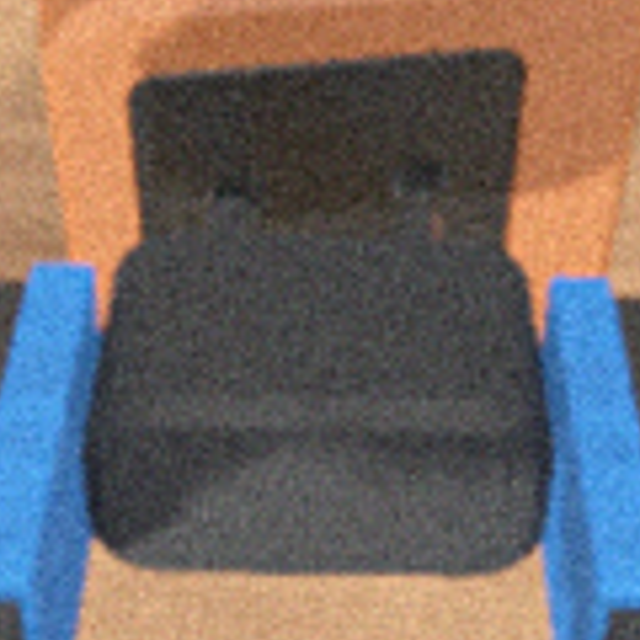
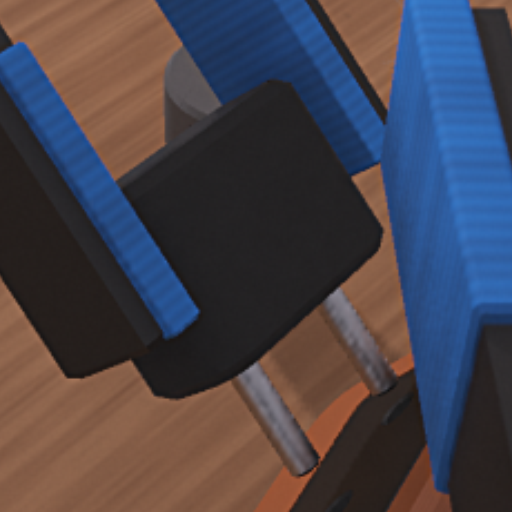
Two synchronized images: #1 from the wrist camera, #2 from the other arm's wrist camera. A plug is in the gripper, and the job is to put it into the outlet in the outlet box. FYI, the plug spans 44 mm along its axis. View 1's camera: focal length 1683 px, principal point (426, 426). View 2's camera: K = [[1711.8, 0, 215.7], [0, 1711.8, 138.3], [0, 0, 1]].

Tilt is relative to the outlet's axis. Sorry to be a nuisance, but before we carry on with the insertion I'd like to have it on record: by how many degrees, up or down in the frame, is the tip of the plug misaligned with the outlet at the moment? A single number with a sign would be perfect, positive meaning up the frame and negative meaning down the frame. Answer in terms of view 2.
-13°

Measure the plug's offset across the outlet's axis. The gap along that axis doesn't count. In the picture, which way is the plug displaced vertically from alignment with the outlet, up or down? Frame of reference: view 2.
Up
